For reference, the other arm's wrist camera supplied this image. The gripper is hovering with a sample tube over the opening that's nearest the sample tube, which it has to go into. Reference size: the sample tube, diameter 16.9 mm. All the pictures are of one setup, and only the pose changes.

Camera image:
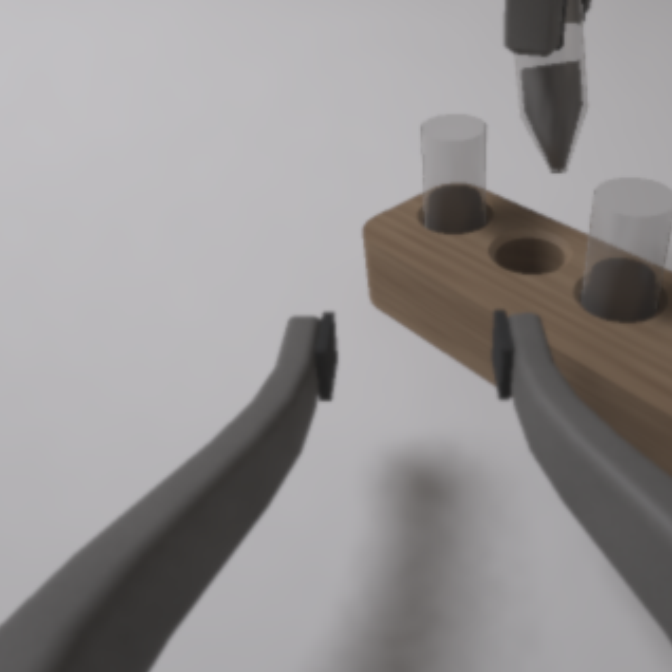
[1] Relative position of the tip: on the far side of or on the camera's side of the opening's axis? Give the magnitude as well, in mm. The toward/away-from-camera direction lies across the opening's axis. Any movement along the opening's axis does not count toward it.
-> far side, 15.6 mm

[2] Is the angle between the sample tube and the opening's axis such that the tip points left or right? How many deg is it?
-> right, 8 degrees

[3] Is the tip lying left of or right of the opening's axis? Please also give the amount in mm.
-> right, 5.8 mm
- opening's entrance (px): [530, 250]

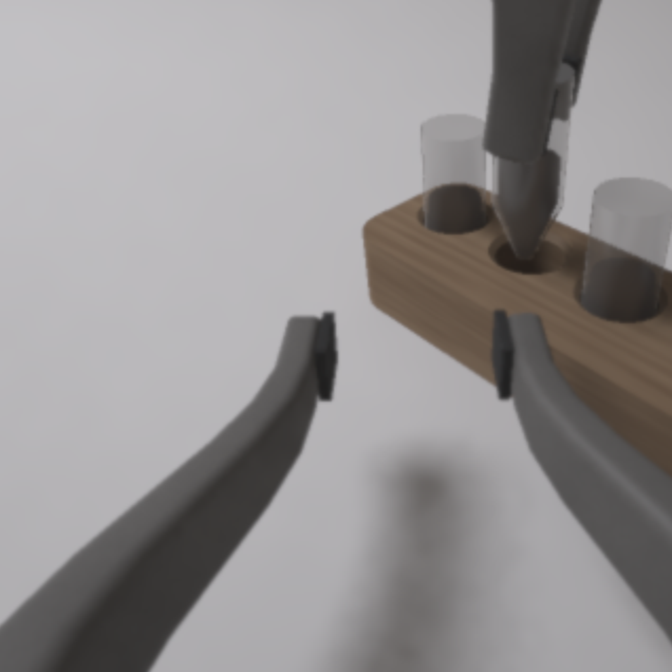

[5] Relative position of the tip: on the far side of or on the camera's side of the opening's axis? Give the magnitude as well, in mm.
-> camera's side, 2.5 mm

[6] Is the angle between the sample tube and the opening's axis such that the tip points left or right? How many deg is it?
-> 0 degrees

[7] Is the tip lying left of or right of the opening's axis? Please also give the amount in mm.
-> left, 1.3 mm
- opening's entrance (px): [530, 250]

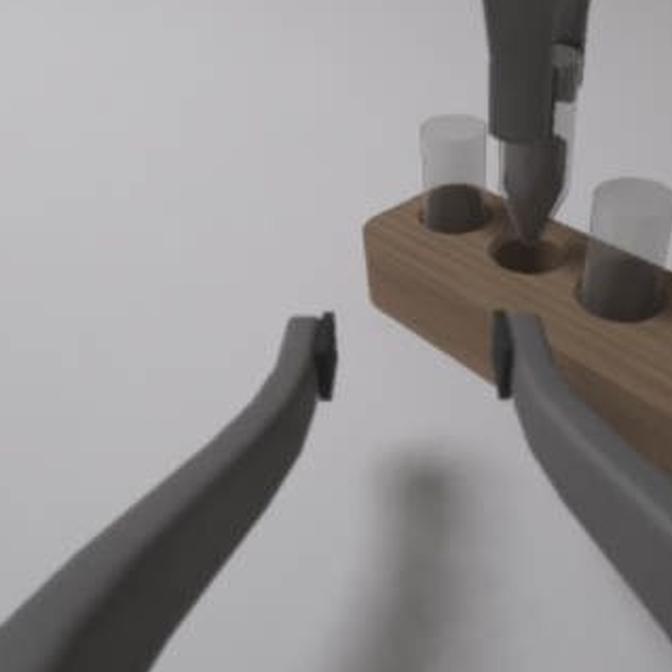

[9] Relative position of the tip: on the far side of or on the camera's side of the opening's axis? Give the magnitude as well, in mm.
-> 0.0 mm

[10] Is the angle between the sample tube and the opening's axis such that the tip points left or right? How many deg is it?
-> 0 degrees

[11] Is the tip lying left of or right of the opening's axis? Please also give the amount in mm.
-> 0.0 mm
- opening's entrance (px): [530, 250]

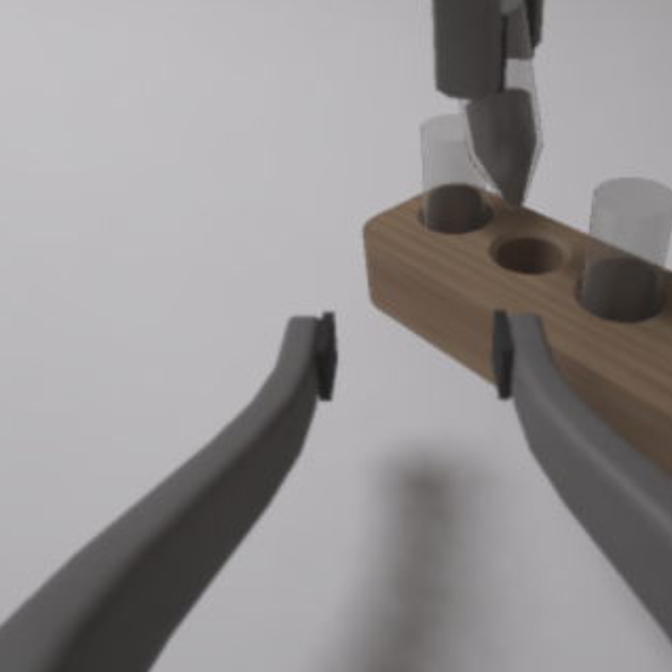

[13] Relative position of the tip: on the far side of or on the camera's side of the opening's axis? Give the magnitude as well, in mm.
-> camera's side, 3.2 mm

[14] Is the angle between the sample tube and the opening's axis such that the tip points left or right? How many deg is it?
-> right, 10 degrees

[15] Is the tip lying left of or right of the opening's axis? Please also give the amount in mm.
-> left, 4.0 mm
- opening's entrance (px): [530, 250]

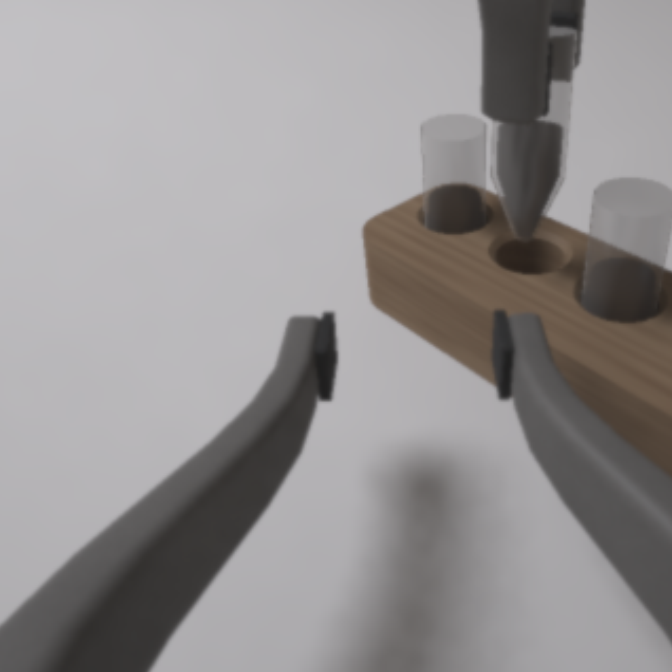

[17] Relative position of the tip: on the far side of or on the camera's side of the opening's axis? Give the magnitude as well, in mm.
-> camera's side, 7.7 mm

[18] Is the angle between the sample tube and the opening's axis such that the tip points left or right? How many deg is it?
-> 0 degrees

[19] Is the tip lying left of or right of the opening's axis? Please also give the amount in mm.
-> left, 1.5 mm
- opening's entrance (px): [530, 250]

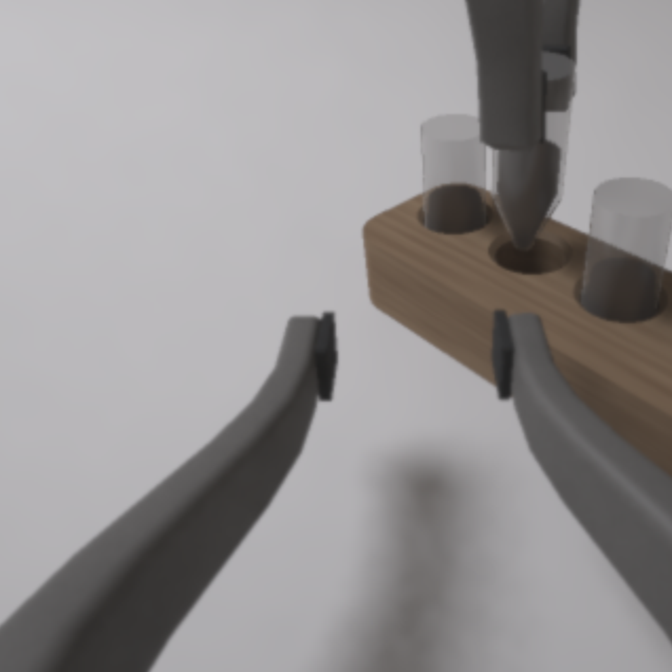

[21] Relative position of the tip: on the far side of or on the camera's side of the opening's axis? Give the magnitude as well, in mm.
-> far side, 0.5 mm

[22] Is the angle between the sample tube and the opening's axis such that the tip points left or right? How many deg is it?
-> left, 1 degree

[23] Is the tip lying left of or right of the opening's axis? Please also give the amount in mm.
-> left, 1.7 mm
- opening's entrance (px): [530, 250]

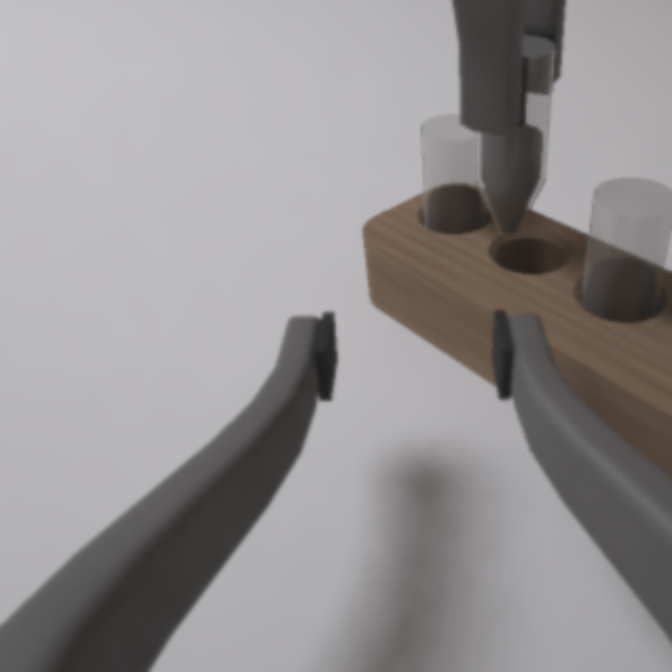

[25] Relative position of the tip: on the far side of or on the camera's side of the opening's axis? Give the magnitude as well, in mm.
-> far side, 1.9 mm

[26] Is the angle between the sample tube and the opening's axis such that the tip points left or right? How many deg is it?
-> 0 degrees

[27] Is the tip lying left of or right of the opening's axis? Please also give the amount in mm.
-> left, 5.5 mm
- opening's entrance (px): [530, 250]

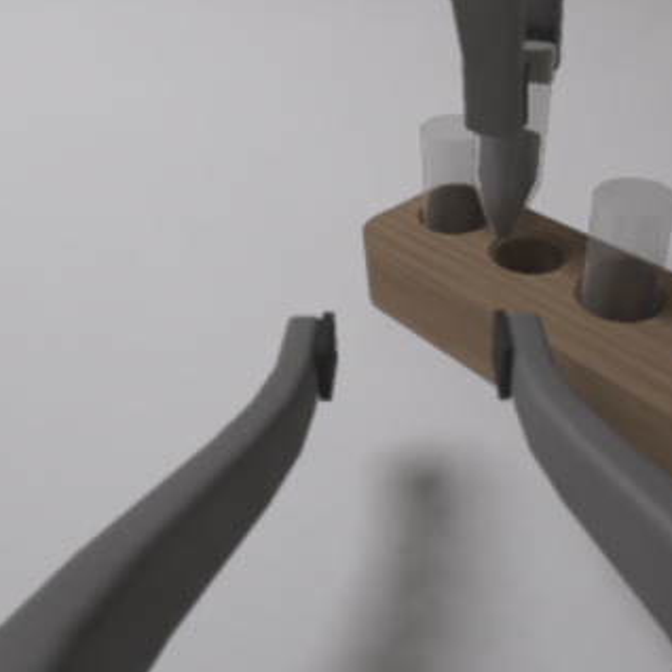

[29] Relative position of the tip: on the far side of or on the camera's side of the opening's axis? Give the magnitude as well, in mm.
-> far side, 1.1 mm

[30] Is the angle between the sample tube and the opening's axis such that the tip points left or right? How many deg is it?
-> left, 3 degrees

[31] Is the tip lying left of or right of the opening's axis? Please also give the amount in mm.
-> left, 7.1 mm
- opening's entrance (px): [530, 250]
